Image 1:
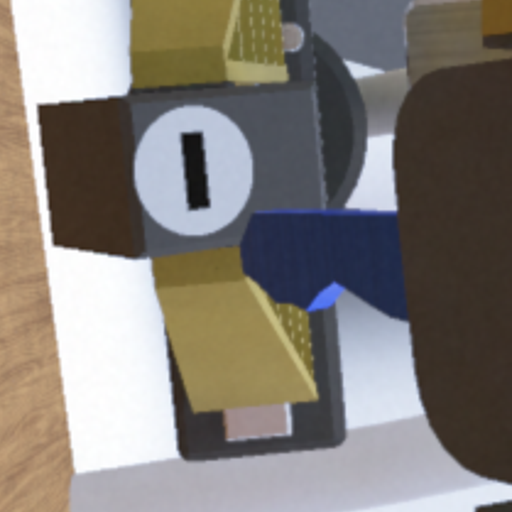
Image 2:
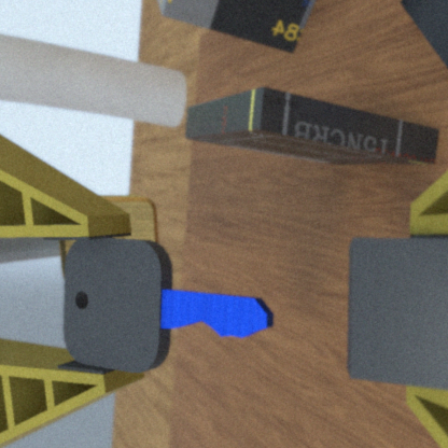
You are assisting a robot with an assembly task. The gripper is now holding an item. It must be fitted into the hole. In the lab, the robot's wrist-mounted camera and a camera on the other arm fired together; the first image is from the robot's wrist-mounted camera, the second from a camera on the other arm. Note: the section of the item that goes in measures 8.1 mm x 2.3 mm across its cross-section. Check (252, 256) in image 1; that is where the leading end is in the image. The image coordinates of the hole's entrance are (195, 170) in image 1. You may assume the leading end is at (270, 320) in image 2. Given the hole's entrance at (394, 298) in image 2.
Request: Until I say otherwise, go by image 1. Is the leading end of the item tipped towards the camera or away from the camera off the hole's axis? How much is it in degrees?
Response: towards, 0.1°

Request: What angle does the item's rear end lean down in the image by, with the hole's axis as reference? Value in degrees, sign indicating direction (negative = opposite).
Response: -1.8

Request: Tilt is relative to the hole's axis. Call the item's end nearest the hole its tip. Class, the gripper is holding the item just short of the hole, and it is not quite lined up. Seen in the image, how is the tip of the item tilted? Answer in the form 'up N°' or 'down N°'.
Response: down 1.8°

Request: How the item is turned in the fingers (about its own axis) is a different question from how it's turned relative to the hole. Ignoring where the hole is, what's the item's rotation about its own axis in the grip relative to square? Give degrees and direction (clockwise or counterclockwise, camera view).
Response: 6.8° counterclockwise

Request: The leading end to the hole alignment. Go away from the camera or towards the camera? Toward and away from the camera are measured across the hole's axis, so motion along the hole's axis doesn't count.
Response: away

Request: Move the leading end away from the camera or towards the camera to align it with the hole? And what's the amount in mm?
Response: away, 7.8 mm

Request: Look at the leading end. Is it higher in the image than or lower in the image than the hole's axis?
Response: lower
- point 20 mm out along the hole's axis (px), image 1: (286, 172)
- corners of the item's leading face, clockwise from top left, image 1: (239, 245), (262, 241), (265, 268), (242, 272)
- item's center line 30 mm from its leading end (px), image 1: (461, 270)
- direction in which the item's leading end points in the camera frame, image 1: [-0.59, -0.02, 0.81]
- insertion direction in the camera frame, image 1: [-0.59, -0.05, 0.81]
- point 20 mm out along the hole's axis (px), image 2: (283, 292)
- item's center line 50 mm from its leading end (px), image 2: (80, 298)
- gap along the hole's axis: 28.9 mm
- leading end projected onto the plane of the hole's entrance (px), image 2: (414, 332)
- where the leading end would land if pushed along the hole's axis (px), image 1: (122, 239)

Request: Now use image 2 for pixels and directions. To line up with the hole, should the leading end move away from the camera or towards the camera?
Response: towards

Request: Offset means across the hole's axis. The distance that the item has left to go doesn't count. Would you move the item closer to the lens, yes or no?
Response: Yes
